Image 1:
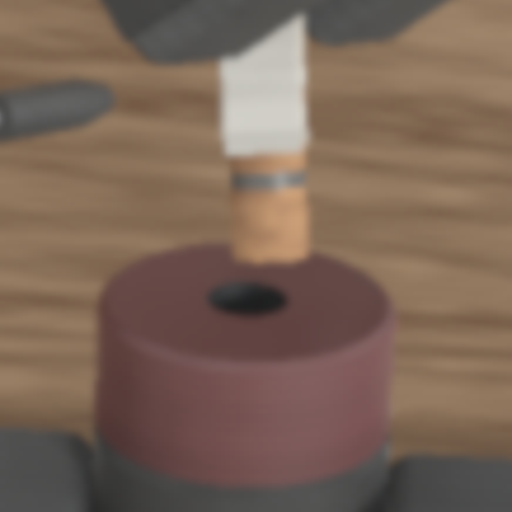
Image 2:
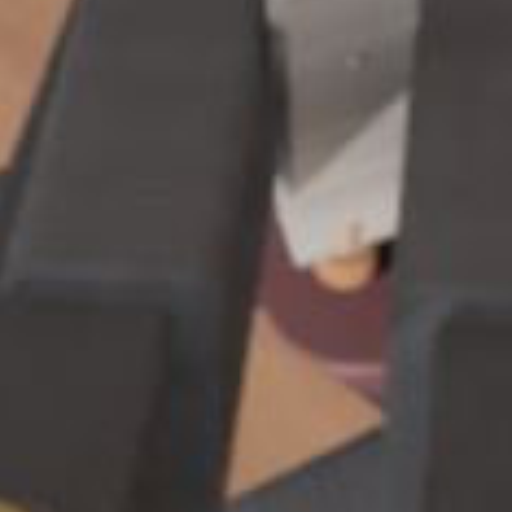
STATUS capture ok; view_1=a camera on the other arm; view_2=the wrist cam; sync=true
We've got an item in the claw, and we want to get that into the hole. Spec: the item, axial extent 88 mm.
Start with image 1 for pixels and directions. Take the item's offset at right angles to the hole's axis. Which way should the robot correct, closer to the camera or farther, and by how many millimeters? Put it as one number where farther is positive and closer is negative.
+1.1 mm

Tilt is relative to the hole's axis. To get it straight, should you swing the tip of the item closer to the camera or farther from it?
farther

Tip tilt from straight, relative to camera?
18° toward the camera.

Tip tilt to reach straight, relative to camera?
18° away from the camera.

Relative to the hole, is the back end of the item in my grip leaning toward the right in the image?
No

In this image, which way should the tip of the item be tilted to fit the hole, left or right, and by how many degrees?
Left, 5 degrees

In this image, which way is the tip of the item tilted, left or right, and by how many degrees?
Right, 5 degrees

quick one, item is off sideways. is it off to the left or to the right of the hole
to the right

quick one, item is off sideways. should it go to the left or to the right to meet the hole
to the left
